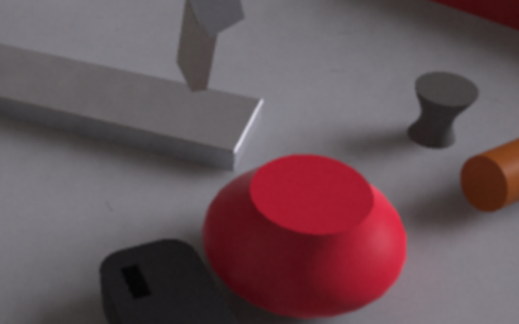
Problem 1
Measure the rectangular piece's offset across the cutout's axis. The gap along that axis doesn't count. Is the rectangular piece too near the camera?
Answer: No

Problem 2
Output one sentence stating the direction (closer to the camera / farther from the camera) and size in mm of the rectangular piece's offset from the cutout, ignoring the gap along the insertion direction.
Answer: The rectangular piece is 27.4 mm farther from the camera.

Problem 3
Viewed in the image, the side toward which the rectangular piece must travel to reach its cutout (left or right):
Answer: Left

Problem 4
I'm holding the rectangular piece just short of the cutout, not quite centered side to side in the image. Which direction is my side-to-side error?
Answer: Rightward.

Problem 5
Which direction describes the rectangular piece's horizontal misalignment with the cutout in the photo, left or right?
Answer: Right

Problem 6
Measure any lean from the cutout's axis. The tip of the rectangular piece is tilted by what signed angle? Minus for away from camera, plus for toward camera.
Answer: -7°

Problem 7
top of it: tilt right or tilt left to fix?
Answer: left

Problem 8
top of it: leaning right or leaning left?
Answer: right
